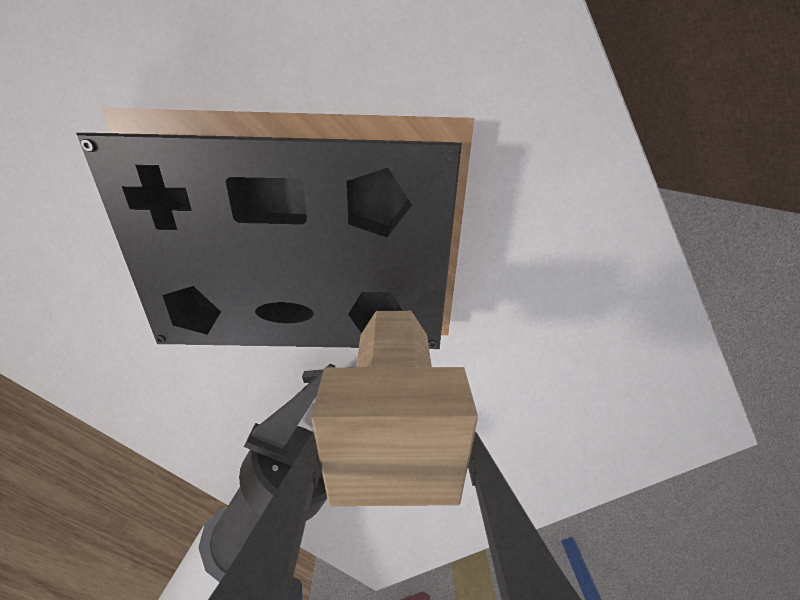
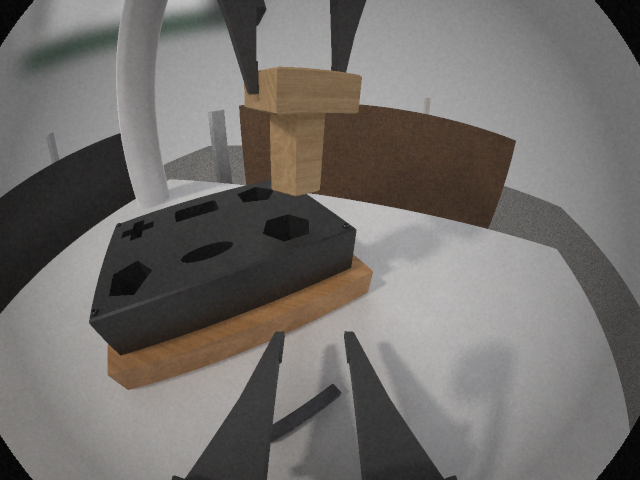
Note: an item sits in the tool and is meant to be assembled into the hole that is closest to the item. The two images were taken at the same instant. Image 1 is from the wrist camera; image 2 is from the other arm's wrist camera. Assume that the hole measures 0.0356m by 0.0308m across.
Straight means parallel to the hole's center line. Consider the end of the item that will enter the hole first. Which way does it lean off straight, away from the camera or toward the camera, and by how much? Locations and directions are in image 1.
Toward the camera, 4°

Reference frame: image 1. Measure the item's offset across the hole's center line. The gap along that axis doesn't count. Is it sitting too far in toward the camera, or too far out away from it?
Too far in toward the camera

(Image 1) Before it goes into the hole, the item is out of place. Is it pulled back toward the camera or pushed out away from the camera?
Pulled back

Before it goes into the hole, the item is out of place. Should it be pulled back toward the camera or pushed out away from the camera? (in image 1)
Pushed out

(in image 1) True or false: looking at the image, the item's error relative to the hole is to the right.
True
